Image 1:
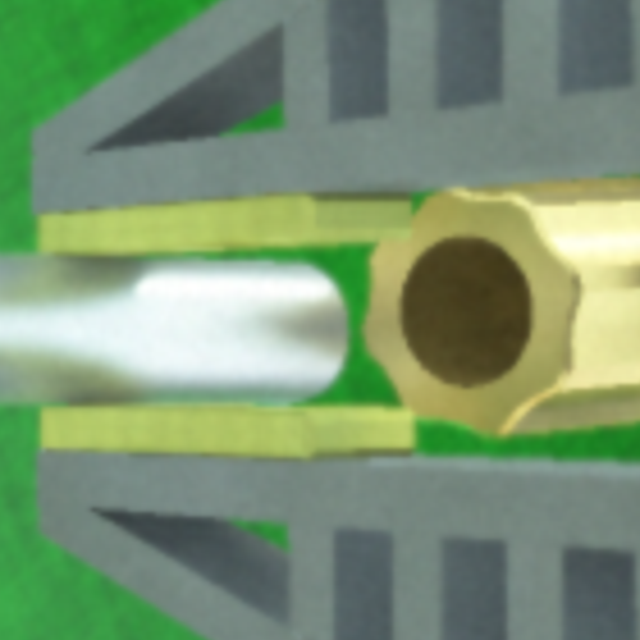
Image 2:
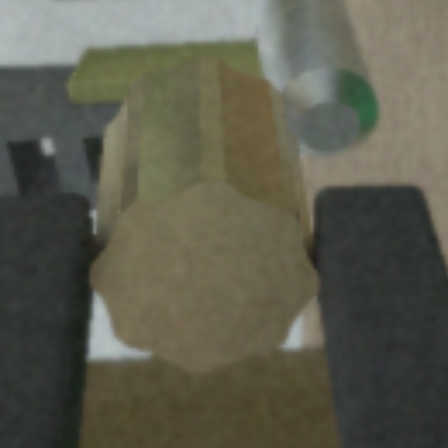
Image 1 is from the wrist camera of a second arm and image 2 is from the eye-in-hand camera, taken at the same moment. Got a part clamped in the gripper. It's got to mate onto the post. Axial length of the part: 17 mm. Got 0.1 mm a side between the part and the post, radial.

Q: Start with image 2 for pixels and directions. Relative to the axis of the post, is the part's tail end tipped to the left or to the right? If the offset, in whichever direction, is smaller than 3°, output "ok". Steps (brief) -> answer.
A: Leading end at (201, 140)
10 mm back along its center line: (203, 217)
If it were straight, that would be at (209, 224)
The difference has a component of 4.5 px to the left
At about 14.92 px/mm, that's 4.5 / 14.92 = 0.3 mm
Its tail end leans asin(0.3 / 10) = 2° that way, so its leading end points to the right
Answer: ok
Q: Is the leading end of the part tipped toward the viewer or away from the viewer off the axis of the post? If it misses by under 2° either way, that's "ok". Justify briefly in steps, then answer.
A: Leading end at (201, 140)
10 mm back along its center line: (203, 217)
If it were straight, that would be at (209, 224)
The difference has a component of 7.8 px toward the viewer
At about 12.09 px/mm, that's 7.8 / 12.09 = 0.6 mm
Its tail end leans asin(0.6 / 10) = 3° that way, so its leading end points away from the viewer
Answer: away
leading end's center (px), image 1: (464, 311)
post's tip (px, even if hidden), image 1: (308, 333)
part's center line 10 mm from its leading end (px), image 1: (580, 302)
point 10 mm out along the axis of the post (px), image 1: (418, 334)
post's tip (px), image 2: (329, 127)
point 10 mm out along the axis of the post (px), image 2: (350, 208)
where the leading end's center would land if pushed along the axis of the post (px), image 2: (200, 134)
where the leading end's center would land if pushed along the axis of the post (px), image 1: (455, 311)
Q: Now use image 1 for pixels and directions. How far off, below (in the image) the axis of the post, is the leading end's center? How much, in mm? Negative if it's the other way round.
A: -1.4
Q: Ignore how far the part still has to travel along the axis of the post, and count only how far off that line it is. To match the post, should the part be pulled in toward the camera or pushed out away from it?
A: Pushed out
